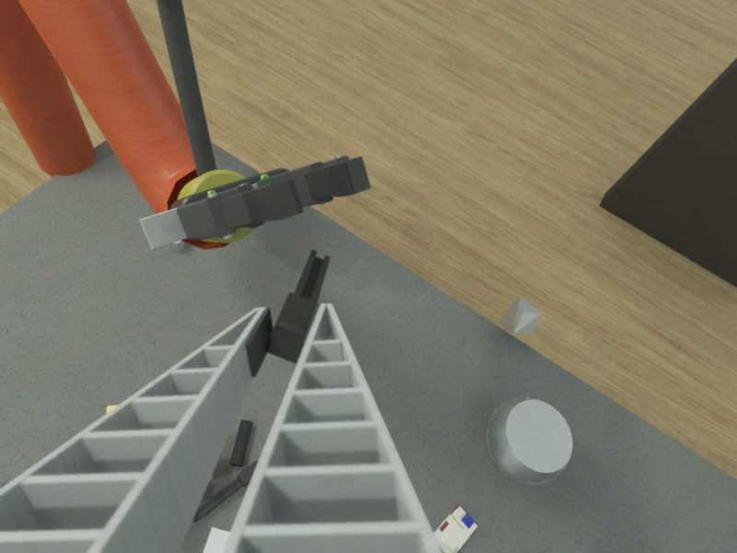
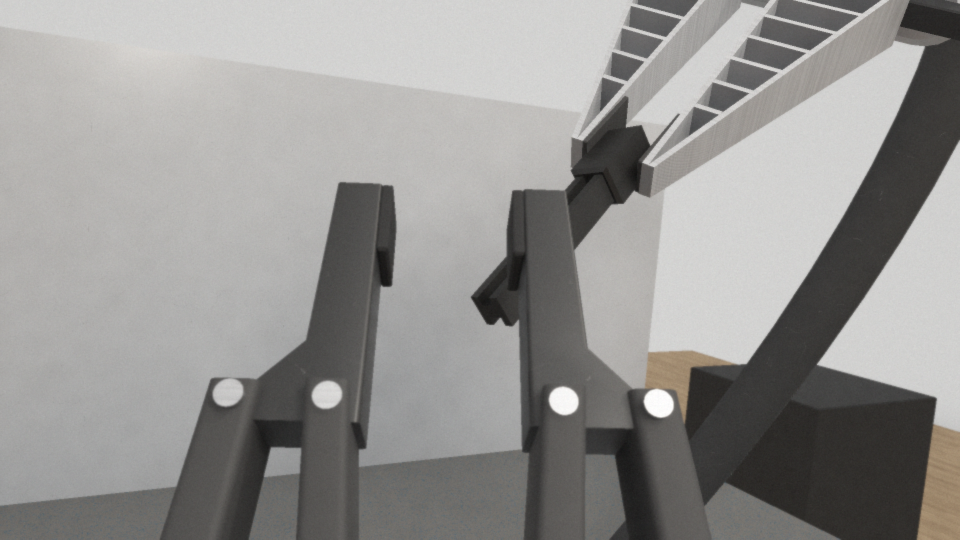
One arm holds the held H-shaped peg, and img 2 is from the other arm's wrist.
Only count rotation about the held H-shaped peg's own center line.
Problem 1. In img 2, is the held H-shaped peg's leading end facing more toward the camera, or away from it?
toward
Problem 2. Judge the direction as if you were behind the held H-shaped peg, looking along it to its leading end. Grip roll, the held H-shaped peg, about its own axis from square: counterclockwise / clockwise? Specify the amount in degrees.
29° clockwise
